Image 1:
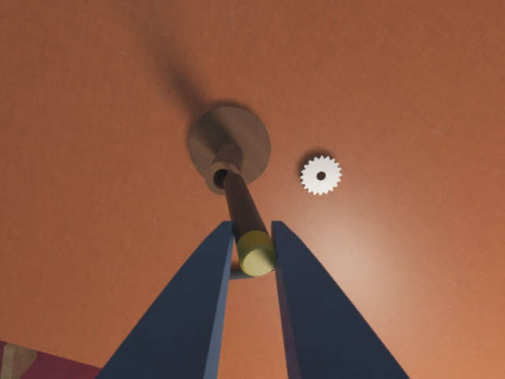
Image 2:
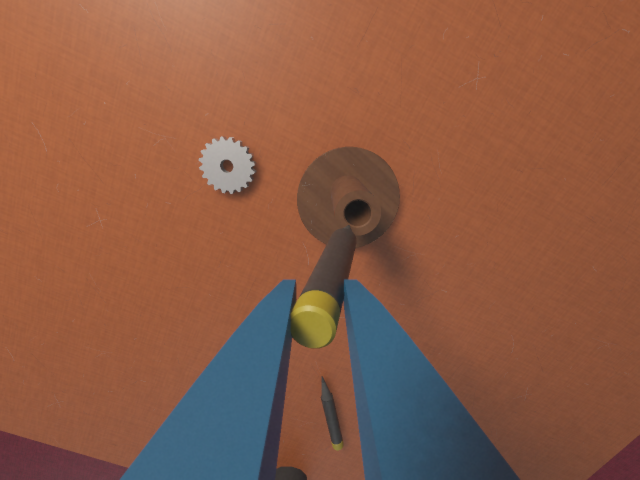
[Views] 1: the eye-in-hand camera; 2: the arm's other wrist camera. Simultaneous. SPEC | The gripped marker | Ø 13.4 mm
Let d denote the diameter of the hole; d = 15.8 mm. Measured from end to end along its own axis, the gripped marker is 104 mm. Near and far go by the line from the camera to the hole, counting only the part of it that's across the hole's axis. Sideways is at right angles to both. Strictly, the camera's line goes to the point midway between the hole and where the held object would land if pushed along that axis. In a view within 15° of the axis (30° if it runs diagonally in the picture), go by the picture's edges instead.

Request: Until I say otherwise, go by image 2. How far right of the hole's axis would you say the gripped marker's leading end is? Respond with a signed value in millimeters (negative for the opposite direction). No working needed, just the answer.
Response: -7.8
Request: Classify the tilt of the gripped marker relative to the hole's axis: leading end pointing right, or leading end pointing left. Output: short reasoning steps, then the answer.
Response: Leading end at (348, 226)
50 mm back along its center line: (337, 256)
If it were straight, that would be at (359, 259)
The difference has a component of 19.4 px left
At about 2.3 px/mm, that's 19.4 / 2.3 = 8.4 mm
Its rear end leans asin(8.4 / 50) = 10° that way, so its leading end points right
Answer: Right
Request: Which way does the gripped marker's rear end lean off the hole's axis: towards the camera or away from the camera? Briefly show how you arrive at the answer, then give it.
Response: Leading end at (348, 226)
50 mm back along its center line: (337, 256)
If it were straight, that would be at (359, 259)
The difference has a component of 9.9 px towards the camera
At about 2.12 px/mm, that's 9.9 / 2.12 = 4.7 mm
Its rear end leans asin(4.7 / 50) = 5° that way, so its leading end points away from the camera
Answer: Towards
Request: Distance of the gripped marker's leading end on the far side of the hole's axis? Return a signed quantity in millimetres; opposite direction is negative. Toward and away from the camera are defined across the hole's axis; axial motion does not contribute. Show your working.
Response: Image 2: leading end at (348, 226), hole at (358, 213)
Image 1: leading end at (229, 169), hole at (222, 179)
Let g be the gap along the axis, d the offset away from image 2's camera, and s the offset to the right in image 2
s ≈ -7.8 mm
In image 2 it looks 4.1 mm out along the axis: 0.28 g + 0.96 d + 0.08 s = 4.1
In image 1 it looks -8.3 mm out along the axis: 0.35 g - 0.66 d + 0.67 s = -8.3
Solving: g = 0.3 mm, d = 4.8 mm
Answer: 4.8
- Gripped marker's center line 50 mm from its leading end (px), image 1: (238, 197)
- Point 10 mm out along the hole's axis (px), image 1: (221, 183)
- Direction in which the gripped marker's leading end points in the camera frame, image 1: [-0.19, -0.38, 0.91]
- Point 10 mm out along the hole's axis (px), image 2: (360, 218)
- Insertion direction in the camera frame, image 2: [0.00, -0.33, 0.94]
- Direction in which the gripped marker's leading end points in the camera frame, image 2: [0.19, -0.31, 0.93]
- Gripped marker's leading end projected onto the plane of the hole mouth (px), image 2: (348, 225)
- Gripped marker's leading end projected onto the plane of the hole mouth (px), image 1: (229, 169)
